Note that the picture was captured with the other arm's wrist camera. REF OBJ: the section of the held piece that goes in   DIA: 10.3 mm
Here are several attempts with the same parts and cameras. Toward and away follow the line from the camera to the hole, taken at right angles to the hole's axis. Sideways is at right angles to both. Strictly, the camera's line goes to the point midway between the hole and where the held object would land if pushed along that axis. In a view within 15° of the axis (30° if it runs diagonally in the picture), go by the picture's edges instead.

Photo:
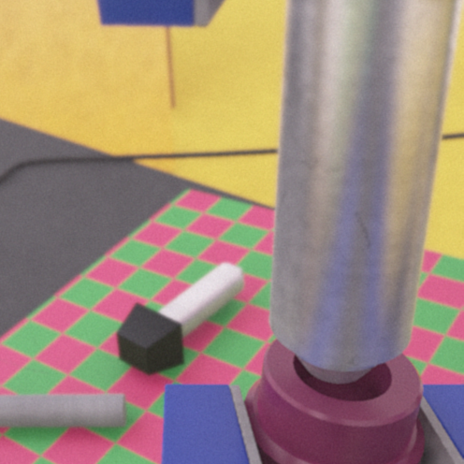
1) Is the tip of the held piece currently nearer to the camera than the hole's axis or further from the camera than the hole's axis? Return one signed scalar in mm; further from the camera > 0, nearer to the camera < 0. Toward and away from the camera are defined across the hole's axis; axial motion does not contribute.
-1.3
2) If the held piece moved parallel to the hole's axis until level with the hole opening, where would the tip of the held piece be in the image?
(332, 374)
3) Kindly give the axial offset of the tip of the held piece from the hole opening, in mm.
1.3 mm

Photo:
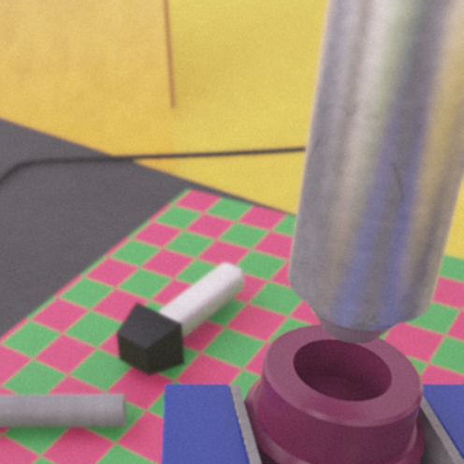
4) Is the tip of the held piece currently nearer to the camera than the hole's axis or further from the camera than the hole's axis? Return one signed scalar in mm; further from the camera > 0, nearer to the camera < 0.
0.0
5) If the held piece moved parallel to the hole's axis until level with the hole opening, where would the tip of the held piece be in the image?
(341, 368)
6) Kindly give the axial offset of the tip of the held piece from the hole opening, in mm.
5.9 mm

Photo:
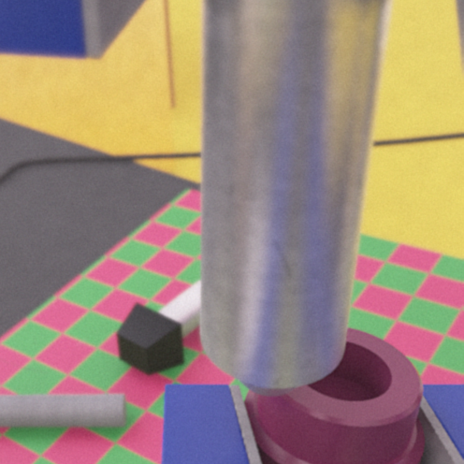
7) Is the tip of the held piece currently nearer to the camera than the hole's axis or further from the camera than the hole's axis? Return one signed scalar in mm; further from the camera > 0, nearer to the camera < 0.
-5.8
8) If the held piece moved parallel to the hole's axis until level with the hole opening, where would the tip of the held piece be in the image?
(266, 387)
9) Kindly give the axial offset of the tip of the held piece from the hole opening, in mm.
1.8 mm

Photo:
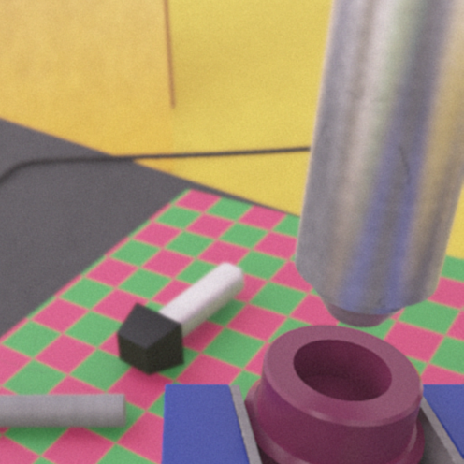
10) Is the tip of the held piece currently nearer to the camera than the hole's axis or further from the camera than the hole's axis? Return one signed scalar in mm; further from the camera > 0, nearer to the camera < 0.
1.5
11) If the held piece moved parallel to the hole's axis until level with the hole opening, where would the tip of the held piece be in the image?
(346, 361)
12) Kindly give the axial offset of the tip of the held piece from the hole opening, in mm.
6.9 mm

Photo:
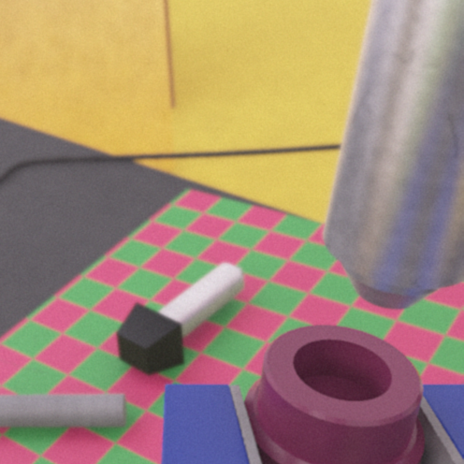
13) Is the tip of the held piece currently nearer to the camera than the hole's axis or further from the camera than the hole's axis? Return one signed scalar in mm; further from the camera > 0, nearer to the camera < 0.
-0.1
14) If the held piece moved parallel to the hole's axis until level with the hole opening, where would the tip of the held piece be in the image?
(366, 375)
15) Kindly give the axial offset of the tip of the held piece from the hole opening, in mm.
11.0 mm

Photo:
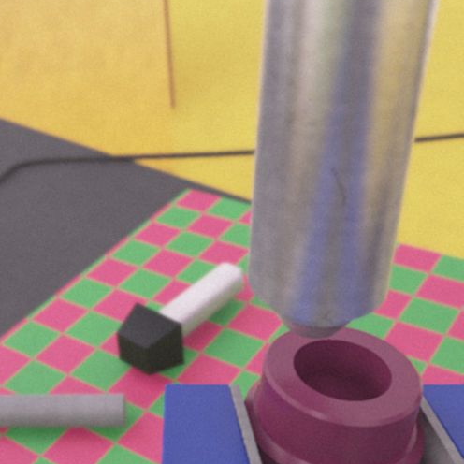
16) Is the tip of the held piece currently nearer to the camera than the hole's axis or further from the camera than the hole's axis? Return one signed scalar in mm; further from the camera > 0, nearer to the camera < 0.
0.5
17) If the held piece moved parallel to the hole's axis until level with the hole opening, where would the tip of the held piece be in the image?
(304, 358)
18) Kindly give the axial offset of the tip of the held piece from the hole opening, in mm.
5.2 mm

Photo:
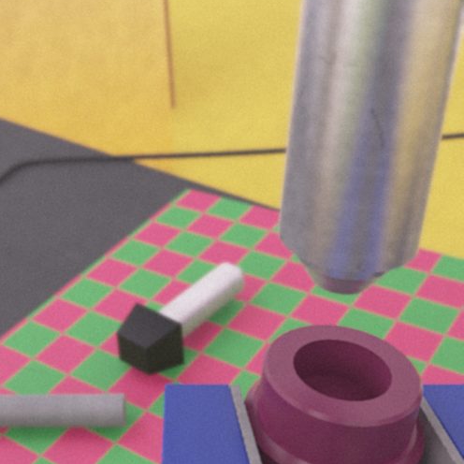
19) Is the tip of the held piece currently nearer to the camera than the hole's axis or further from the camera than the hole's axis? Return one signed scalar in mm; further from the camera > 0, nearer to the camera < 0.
3.8
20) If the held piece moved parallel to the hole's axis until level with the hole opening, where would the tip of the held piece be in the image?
(328, 345)
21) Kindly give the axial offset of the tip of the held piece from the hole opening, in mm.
9.0 mm

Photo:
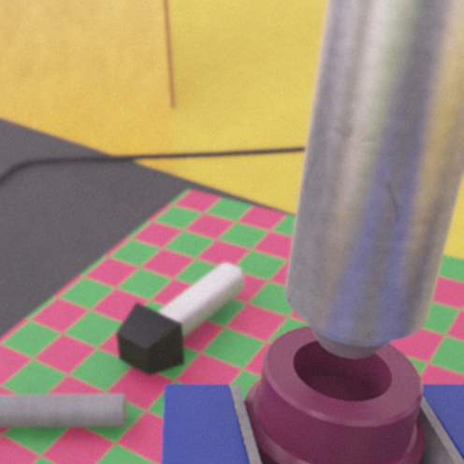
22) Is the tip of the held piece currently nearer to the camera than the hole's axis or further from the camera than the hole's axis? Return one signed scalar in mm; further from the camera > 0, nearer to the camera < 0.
0.0
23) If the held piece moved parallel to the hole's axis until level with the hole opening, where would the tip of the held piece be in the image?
(341, 368)
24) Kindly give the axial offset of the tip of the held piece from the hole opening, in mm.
3.9 mm
